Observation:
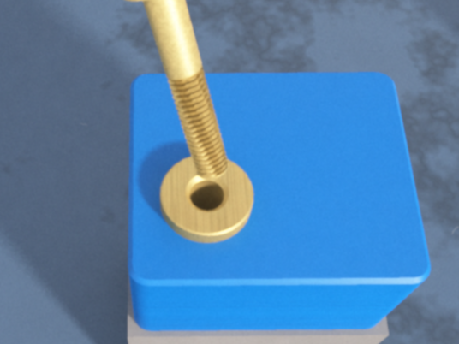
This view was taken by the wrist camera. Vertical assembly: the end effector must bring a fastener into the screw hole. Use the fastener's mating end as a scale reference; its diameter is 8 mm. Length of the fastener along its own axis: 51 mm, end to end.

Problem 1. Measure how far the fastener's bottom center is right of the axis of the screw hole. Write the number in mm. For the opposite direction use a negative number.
+0.5
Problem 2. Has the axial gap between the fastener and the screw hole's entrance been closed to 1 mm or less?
no
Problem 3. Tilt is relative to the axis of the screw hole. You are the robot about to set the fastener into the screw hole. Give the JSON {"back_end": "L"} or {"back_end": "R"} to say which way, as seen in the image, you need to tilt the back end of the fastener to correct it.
{"back_end": "R"}
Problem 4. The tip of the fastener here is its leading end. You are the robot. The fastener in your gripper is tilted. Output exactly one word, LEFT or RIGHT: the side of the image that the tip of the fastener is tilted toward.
RIGHT
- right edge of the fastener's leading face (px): (228, 167)
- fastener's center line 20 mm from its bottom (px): (191, 95)
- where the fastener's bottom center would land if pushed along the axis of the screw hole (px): (208, 196)
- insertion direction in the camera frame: [0.00, 0.37, 0.93]
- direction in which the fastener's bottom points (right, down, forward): [0.29, 0.66, 0.69]
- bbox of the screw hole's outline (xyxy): [189, 177, 224, 208]
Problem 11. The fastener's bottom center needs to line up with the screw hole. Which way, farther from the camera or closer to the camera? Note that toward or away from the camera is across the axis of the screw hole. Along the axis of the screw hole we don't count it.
farther
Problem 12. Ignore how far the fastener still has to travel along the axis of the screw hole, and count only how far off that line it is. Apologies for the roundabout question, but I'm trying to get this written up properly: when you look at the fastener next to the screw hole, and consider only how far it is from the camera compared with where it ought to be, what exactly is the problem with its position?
It's too close to the camera
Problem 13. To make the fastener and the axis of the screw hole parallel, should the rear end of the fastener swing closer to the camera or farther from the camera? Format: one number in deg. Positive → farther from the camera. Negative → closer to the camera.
-19
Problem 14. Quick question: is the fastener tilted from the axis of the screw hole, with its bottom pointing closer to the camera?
yes
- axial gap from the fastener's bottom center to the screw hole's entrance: 12.7 mm
